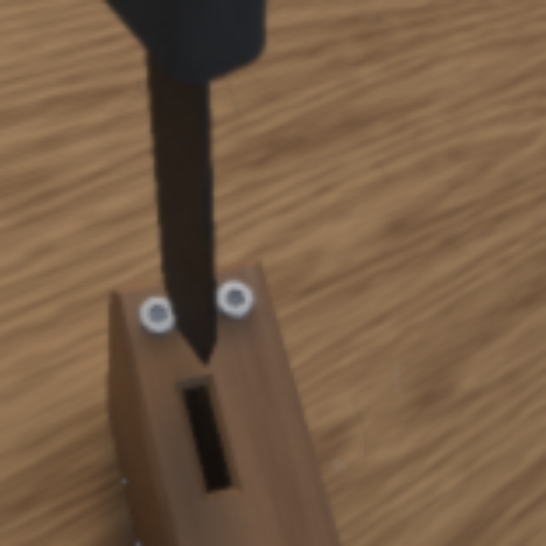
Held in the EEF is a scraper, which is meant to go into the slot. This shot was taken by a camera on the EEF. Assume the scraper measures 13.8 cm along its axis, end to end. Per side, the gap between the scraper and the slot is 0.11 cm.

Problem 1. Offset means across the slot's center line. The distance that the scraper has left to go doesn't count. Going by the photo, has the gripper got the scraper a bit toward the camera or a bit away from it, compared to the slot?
A bit away from the camera, 9.8 mm.
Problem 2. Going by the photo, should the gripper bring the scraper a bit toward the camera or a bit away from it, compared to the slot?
A bit toward the camera, 9.8 mm.
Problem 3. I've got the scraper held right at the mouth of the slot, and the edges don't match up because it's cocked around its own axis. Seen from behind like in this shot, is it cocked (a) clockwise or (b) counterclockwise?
b
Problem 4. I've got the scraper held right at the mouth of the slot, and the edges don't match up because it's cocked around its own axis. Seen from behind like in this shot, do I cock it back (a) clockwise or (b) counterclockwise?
a
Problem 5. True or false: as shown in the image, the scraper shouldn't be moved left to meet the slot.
True
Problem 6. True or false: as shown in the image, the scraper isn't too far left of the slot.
False
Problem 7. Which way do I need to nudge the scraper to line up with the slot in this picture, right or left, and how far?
Right, 4.4 mm
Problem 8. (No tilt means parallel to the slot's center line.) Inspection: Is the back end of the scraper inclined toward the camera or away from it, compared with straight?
The back end is inclined 14° away from the camera.
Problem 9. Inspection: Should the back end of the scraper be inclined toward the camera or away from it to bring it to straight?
The back end should be inclined 14° toward the camera.
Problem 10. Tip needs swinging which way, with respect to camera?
Away from the camera.
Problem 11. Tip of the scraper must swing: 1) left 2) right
1
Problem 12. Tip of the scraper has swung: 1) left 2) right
2
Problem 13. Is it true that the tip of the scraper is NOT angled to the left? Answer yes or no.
yes
